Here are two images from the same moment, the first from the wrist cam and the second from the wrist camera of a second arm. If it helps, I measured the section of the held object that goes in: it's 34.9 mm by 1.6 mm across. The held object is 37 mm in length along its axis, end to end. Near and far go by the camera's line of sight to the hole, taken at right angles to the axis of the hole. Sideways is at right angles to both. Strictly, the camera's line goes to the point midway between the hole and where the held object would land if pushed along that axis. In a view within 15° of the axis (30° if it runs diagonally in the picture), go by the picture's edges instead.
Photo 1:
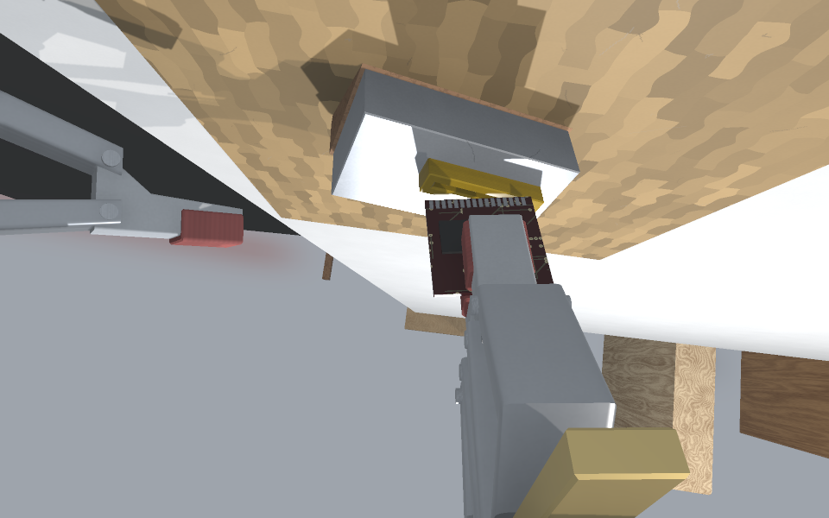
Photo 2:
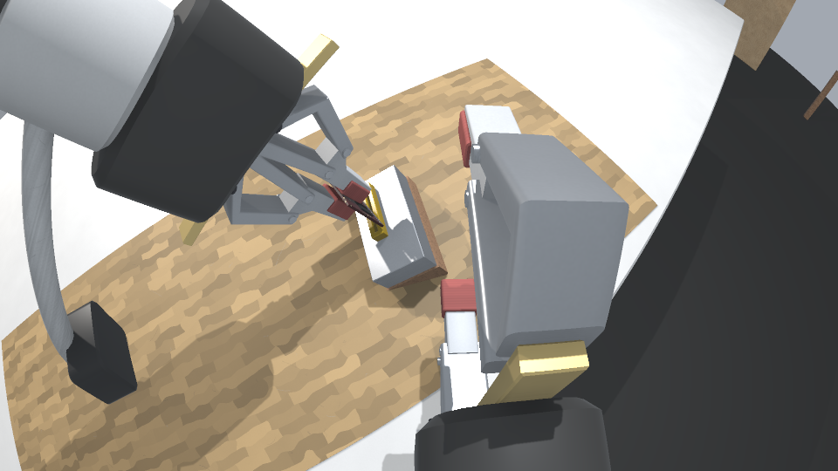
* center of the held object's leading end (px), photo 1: (477, 199)
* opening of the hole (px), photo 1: (483, 197)
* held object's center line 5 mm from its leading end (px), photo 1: (479, 211)
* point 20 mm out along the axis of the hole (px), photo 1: (490, 247)
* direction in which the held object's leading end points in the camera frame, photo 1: [-0.06, -0.80, 0.60]
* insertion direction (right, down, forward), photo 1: [-0.04, -0.83, 0.56]
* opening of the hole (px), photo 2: (370, 209)
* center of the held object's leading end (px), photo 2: (369, 210)
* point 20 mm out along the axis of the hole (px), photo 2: (353, 196)
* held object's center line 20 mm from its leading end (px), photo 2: (351, 199)
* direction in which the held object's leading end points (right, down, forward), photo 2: [0.47, 0.32, 0.82]
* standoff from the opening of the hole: 1 mm
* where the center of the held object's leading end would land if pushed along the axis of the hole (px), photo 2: (370, 211)
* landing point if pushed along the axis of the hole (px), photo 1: (477, 196)
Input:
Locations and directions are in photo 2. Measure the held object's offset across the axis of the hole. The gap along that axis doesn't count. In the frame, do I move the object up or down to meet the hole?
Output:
up
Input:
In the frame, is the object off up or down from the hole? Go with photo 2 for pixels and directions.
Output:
down
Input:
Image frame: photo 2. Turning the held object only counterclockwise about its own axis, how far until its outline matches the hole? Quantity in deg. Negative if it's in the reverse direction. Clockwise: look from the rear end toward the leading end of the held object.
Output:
-21
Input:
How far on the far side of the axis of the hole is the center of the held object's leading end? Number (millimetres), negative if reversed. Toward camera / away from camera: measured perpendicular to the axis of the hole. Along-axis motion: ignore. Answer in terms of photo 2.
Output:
-2
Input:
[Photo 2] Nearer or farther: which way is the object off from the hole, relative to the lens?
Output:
Nearer
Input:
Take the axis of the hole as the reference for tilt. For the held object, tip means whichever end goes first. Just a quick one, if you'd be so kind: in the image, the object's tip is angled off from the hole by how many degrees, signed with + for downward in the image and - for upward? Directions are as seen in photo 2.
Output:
-2°
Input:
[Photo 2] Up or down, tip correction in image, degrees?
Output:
Down 2°
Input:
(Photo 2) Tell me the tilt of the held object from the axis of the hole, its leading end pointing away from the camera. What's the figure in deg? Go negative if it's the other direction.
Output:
-1
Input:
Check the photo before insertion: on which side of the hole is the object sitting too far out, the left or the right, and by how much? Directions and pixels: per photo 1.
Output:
The left, 2 mm
